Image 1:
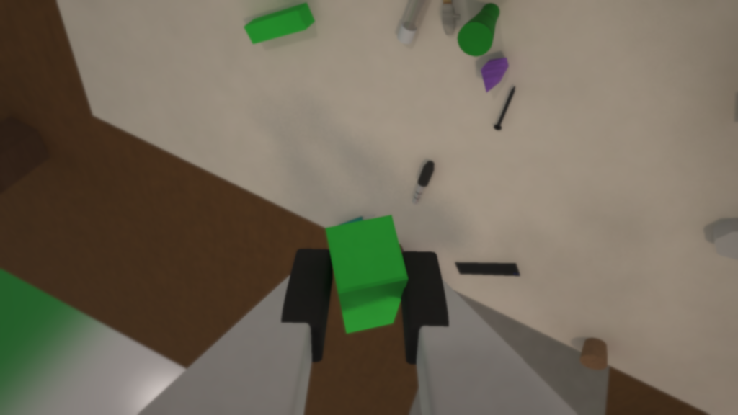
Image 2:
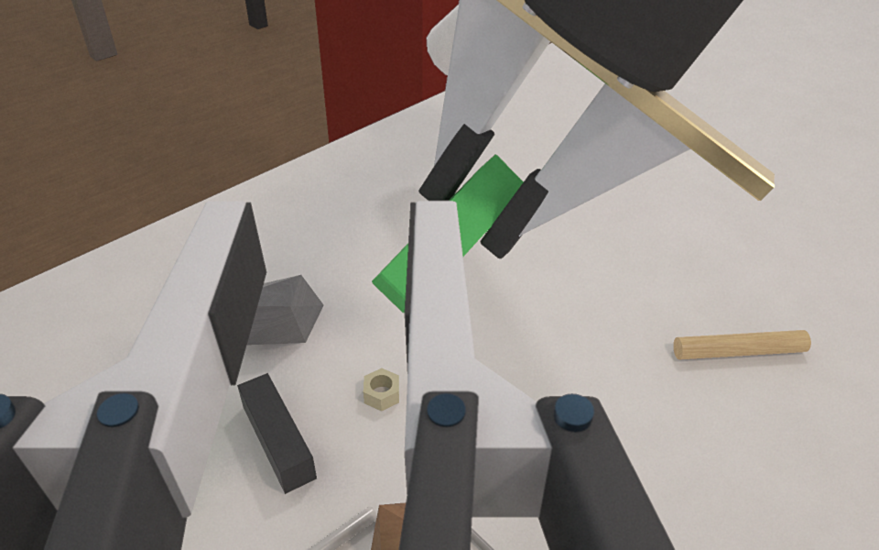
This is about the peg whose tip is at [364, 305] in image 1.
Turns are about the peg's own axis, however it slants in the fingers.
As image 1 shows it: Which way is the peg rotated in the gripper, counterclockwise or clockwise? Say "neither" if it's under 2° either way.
Counterclockwise
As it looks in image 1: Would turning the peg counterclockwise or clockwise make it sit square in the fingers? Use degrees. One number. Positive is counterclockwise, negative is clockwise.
-14
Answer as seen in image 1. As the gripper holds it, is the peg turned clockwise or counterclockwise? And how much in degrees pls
14° counterclockwise
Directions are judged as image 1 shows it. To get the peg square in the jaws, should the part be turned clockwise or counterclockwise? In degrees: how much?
14° clockwise
